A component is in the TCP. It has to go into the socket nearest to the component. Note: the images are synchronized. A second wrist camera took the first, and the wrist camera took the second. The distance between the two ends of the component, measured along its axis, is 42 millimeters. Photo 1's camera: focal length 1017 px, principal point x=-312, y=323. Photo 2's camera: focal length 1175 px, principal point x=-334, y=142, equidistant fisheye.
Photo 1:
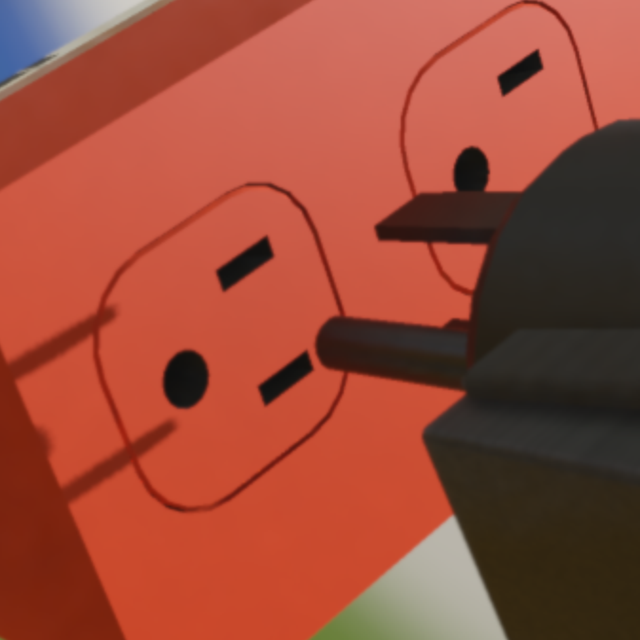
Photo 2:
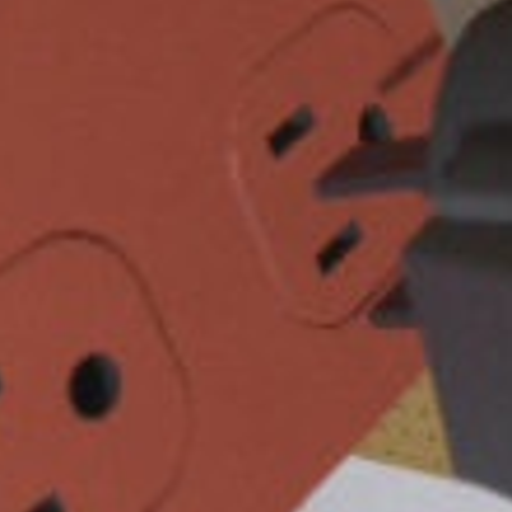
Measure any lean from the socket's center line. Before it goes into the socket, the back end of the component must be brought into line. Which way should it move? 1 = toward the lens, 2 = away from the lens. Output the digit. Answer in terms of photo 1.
1

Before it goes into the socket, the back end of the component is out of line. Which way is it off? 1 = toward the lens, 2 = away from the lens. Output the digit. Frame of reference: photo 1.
2

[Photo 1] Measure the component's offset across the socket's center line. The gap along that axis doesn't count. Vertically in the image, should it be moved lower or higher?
Lower

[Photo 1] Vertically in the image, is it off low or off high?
High

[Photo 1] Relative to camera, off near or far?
Far

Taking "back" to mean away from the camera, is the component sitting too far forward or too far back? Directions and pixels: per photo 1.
too far back

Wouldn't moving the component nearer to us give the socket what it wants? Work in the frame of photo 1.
Yes

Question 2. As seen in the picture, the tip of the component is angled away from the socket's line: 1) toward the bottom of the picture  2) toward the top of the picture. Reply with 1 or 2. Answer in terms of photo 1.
2

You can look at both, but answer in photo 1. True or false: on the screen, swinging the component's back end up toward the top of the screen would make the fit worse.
False
